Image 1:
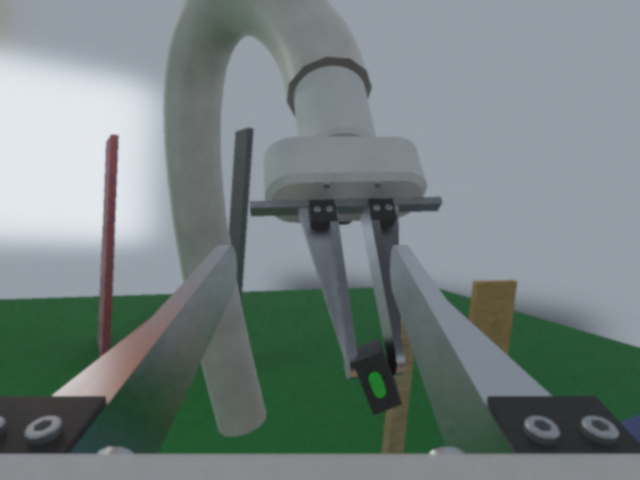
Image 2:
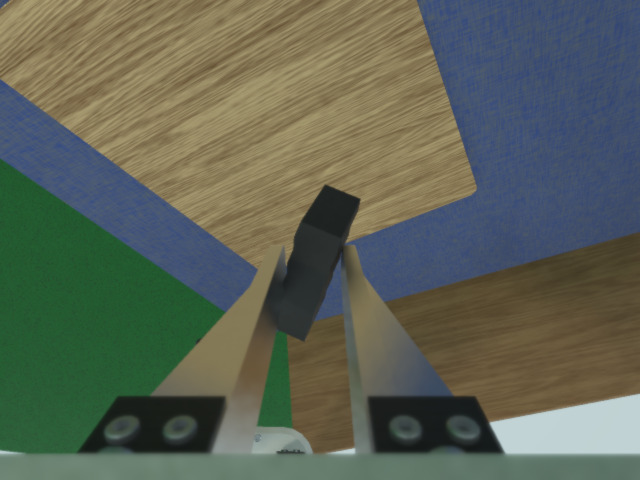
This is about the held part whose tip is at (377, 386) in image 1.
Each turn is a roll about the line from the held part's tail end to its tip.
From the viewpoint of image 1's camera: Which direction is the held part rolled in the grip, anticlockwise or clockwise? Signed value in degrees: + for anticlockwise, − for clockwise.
19

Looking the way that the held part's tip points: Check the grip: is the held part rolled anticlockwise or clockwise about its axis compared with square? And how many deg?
Clockwise, 19°
